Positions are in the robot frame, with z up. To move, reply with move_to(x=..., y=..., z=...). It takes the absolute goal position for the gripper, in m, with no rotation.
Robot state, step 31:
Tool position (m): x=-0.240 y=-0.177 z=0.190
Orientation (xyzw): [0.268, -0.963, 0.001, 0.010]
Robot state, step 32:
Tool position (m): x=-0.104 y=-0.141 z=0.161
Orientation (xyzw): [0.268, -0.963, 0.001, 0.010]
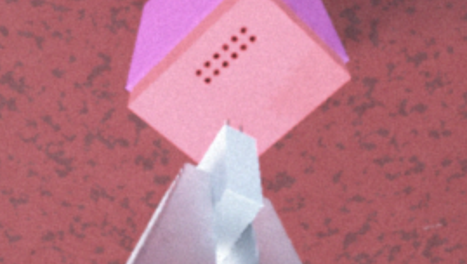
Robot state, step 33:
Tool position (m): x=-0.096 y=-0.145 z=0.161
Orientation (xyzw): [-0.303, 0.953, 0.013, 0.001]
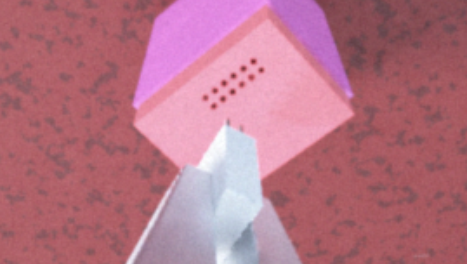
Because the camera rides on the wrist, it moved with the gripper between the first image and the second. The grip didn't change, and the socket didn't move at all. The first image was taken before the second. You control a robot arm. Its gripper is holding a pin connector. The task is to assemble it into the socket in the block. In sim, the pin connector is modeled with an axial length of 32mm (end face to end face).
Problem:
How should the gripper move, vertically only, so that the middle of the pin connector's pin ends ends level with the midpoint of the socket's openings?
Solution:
move_to(x=-0.096, y=-0.145, z=0.132)
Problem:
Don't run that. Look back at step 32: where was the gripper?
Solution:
x=-0.104 y=-0.141 z=0.161
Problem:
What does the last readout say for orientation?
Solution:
[-0.303, 0.953, 0.013, 0.001]
